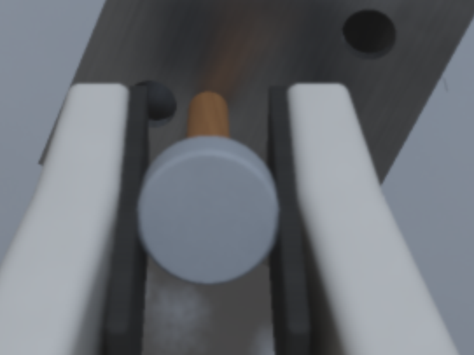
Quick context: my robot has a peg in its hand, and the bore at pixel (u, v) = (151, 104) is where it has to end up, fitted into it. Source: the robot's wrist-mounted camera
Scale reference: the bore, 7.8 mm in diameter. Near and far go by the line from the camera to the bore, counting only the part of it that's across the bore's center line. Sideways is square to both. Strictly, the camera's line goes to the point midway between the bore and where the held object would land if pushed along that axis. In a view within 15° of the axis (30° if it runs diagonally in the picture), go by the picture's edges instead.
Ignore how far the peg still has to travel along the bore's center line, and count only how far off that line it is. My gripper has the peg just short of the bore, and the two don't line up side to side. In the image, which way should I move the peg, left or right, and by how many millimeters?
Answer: Left, 8.3 mm

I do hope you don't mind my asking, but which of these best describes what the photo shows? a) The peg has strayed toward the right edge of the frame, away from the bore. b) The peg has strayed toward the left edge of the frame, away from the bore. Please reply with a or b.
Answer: a

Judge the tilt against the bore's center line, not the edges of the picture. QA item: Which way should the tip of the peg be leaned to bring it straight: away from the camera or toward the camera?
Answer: The tip should be leaned 12° toward the camera.

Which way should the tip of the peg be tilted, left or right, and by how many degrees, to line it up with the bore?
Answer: Right, 4 degrees

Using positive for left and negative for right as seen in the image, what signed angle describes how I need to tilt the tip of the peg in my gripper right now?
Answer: -4°

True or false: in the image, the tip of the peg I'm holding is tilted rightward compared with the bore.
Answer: False
